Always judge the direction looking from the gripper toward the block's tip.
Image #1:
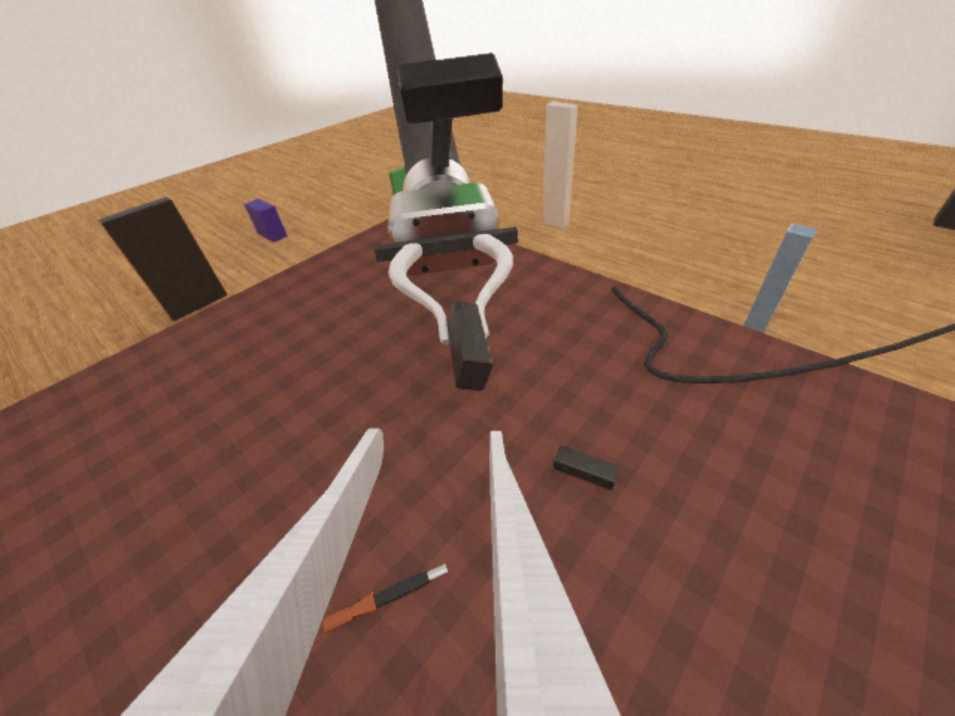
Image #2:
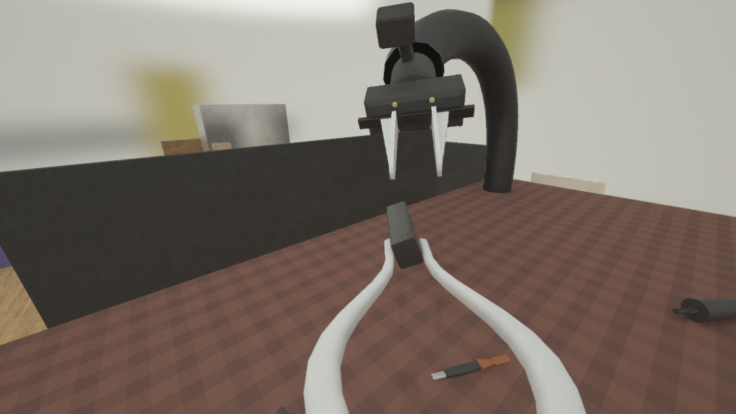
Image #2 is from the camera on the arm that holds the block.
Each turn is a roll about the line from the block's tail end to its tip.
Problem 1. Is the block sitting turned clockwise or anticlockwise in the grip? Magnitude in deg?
anticlockwise, 21°
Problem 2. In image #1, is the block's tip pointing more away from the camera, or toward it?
toward
